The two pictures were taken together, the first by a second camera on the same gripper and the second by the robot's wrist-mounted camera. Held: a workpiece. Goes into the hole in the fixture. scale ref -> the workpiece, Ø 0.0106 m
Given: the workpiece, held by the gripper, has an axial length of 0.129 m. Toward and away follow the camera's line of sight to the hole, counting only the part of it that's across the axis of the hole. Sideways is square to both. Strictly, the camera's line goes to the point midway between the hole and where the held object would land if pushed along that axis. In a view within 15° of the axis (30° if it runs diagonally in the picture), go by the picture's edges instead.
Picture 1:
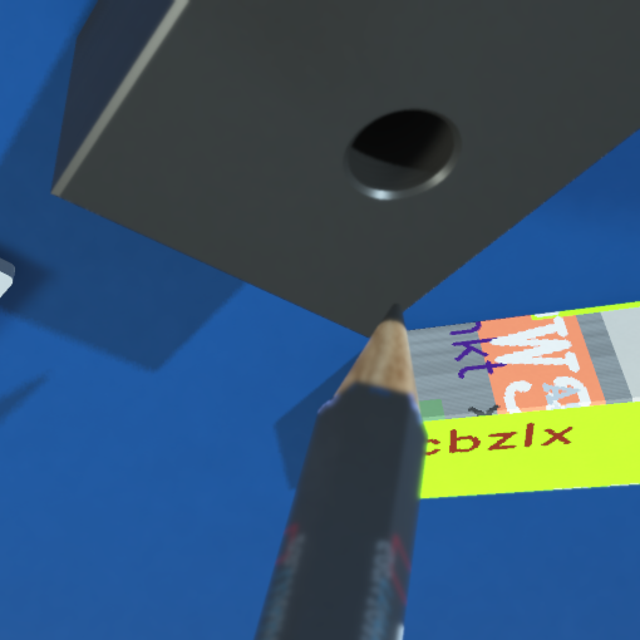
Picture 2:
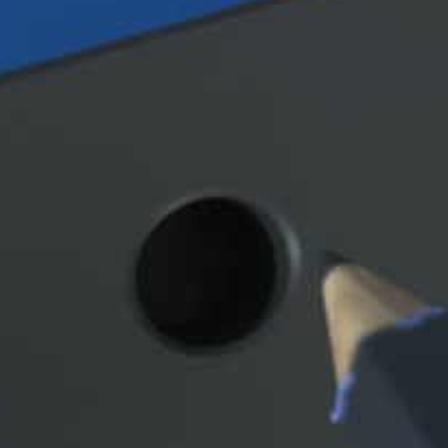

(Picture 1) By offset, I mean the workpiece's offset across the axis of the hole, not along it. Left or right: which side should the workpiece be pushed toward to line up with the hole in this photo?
right

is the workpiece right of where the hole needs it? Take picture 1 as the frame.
no

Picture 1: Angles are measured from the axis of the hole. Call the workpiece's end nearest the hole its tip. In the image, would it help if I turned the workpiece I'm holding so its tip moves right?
No

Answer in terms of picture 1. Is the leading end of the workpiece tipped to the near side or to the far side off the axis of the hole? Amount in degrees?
18° to the far side

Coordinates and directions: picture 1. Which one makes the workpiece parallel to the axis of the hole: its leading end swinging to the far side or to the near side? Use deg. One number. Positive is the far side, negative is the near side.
-18

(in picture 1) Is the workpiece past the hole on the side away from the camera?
Yes

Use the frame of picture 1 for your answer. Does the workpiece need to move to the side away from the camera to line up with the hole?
No

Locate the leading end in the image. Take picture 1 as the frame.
(396, 307)

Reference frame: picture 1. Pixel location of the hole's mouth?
(401, 156)

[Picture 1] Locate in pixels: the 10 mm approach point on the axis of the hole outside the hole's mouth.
(412, 206)

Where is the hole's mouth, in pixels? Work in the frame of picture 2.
(215, 271)

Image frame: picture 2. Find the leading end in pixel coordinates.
(327, 256)

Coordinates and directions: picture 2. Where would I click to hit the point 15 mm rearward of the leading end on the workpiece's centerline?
(383, 339)

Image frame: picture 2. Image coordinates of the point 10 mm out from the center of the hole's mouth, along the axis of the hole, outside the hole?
(234, 275)

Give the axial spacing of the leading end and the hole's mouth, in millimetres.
23.1

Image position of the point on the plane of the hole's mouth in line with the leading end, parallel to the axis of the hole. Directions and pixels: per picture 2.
(272, 250)

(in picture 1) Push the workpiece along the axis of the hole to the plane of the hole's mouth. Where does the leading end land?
(373, 181)
